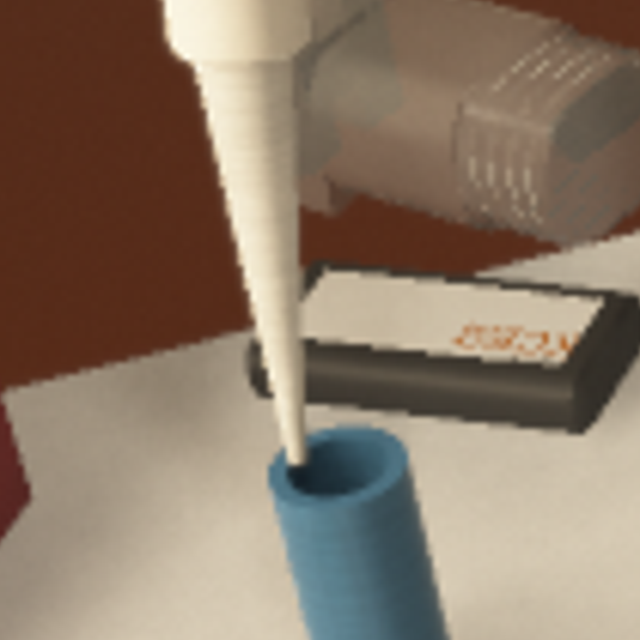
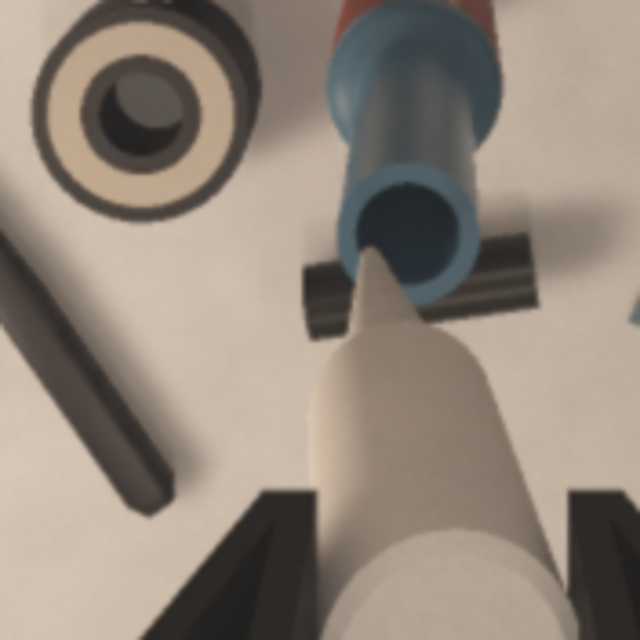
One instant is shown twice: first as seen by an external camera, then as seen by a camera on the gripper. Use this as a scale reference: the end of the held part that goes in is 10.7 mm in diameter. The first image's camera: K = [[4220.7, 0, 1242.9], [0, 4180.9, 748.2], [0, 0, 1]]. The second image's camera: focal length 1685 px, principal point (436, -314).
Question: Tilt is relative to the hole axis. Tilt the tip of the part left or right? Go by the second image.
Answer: Right
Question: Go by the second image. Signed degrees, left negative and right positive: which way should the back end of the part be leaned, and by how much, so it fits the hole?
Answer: -4°
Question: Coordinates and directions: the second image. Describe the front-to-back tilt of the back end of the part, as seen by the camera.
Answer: Leaning toward the camera
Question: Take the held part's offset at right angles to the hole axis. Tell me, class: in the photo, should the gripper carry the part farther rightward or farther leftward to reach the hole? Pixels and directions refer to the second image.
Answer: It should carry it farther rightward.
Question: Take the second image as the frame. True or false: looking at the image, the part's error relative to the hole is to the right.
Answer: False
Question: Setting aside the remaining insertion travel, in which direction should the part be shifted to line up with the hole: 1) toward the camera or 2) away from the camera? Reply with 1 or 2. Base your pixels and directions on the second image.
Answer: 1
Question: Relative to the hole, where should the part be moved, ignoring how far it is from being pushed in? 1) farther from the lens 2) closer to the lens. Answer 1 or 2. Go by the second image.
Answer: 2
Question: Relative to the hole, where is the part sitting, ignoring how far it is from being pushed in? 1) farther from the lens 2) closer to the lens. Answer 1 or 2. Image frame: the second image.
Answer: 1
